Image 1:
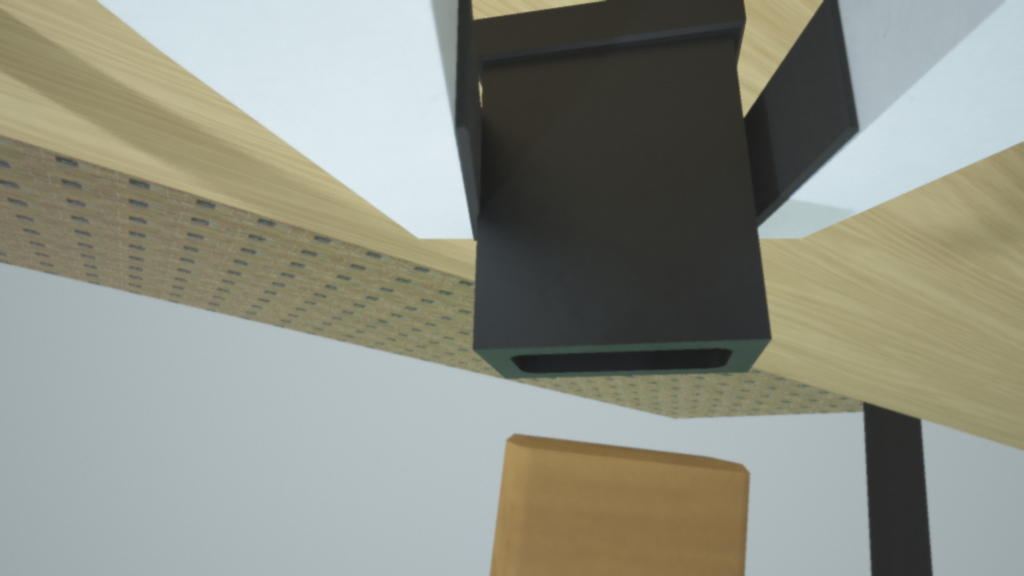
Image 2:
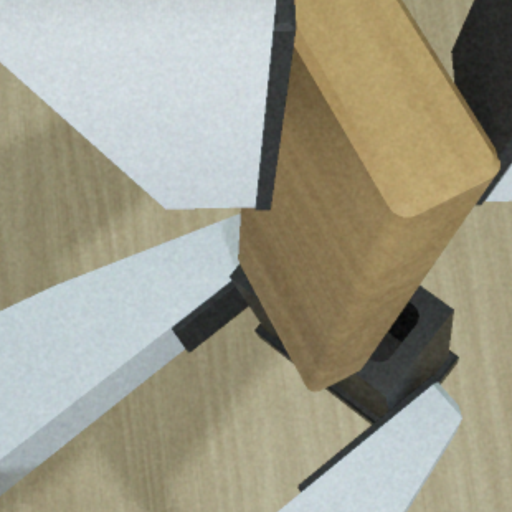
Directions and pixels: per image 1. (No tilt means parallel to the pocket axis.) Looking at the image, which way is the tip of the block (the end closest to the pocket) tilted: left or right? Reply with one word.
right
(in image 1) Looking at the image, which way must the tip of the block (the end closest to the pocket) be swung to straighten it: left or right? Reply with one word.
left
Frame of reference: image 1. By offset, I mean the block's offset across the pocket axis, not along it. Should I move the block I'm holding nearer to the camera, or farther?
I should move it farther.
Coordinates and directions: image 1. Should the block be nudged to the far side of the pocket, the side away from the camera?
Yes
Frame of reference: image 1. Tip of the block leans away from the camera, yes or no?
No
